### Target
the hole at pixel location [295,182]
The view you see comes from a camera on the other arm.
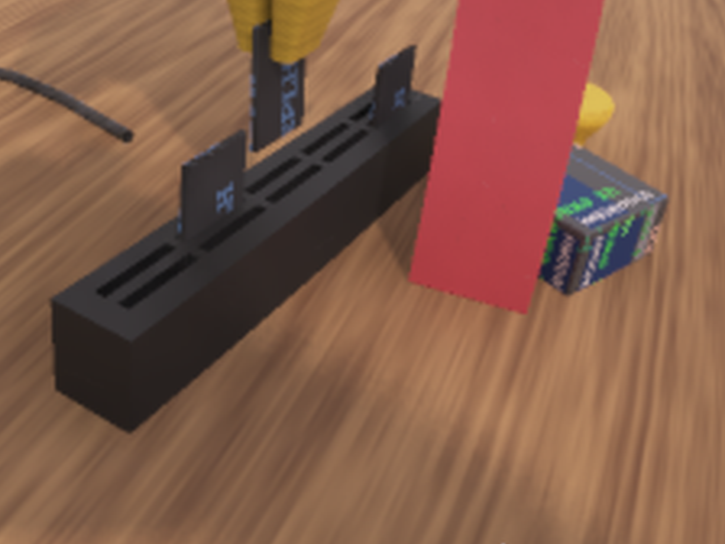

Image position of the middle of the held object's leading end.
x=277, y=137
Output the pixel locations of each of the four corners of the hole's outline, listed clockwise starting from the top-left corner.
x=263, y=199, x=313, y=163, x=324, y=167, x=274, y=203
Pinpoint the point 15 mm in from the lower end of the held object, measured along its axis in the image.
x=279, y=82
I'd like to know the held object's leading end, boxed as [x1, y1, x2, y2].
[249, 122, 303, 153]
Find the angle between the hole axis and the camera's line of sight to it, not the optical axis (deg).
61.0
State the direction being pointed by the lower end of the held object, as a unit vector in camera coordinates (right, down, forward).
[0.03, 0.90, 0.44]
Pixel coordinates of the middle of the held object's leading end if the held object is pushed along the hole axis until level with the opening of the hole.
x=273, y=175
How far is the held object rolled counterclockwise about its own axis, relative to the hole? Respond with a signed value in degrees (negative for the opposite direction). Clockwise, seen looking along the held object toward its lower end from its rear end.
1.9
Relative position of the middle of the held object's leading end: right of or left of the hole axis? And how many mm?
6 mm left
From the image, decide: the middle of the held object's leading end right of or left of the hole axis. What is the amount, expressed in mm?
6 mm left
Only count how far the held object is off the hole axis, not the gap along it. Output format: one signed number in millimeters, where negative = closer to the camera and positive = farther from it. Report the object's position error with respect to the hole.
3
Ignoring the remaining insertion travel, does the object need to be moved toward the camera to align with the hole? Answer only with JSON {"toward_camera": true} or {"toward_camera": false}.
{"toward_camera": true}
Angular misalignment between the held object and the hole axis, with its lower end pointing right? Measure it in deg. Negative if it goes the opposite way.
3.3
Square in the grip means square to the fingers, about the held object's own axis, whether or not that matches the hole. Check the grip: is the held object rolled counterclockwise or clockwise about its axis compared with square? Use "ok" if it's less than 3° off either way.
ok
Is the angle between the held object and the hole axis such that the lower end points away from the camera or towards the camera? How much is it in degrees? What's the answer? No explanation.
4.2° towards
